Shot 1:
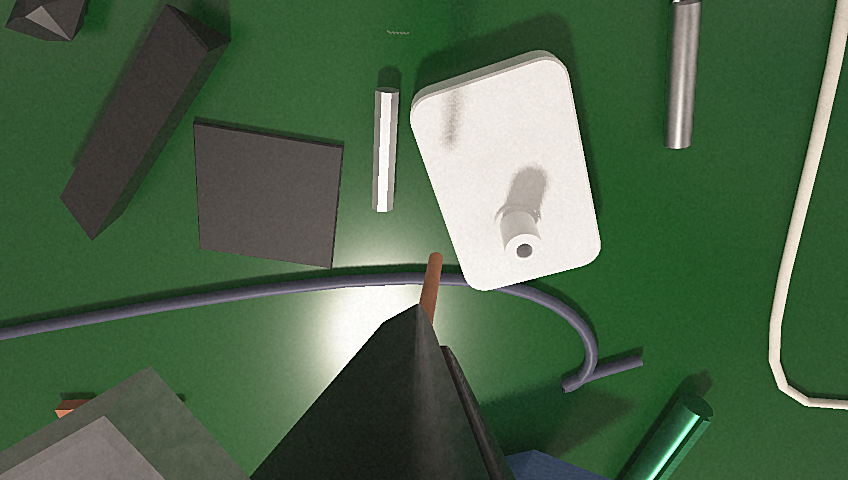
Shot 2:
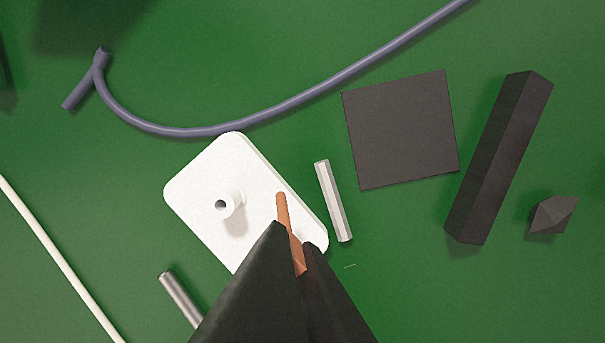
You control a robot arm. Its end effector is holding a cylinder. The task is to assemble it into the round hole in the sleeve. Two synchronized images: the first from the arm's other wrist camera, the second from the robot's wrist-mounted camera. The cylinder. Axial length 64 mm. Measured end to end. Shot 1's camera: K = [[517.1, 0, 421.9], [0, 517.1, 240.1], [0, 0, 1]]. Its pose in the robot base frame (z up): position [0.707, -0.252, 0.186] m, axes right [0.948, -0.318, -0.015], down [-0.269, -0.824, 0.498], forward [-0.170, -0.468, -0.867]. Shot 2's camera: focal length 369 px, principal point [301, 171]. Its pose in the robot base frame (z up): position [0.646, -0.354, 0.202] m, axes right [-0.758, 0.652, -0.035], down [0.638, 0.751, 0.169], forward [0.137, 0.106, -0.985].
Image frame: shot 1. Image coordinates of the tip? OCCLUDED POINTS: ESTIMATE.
[436, 257]
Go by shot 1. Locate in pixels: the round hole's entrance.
[524, 251]
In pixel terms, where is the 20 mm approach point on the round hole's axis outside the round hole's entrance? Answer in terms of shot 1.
[534, 284]
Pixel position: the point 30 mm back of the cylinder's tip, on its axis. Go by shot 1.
[427, 302]
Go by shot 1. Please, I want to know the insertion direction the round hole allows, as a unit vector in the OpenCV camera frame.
[0.01, -0.50, 0.87]
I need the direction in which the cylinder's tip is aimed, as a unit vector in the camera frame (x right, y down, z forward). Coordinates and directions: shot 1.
[0.10, -0.37, 0.92]
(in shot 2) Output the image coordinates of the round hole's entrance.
[220, 205]
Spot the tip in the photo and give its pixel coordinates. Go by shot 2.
[280, 195]
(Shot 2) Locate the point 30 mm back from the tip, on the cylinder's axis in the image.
[284, 222]
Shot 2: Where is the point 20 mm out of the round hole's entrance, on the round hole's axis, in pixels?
[208, 217]
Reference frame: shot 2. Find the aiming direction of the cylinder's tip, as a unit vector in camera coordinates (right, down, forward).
[-0.10, -0.26, 0.96]
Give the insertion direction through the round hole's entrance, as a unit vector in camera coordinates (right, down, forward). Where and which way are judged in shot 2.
[0.04, -0.17, 0.98]
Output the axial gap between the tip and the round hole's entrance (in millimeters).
11.3 mm
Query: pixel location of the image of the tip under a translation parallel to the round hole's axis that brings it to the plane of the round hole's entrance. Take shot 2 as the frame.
[282, 190]
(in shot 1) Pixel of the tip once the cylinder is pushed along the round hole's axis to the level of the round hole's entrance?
[435, 240]
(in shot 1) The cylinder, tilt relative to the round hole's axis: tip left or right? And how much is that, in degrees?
right, 3.4°
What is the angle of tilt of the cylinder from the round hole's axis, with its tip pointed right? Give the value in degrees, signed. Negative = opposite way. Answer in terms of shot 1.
+3.4
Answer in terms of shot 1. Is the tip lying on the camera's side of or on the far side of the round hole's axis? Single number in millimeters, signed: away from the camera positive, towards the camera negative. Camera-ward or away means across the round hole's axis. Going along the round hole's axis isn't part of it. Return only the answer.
-9.9
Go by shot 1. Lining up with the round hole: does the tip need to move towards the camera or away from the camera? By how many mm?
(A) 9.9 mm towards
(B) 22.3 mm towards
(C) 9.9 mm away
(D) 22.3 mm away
C
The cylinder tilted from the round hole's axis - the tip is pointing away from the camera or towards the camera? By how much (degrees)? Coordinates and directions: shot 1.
away, 8.6°
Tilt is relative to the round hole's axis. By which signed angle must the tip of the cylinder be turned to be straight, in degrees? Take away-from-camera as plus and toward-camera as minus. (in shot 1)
-8.6°
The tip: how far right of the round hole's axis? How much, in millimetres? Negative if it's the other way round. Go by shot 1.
-29.2
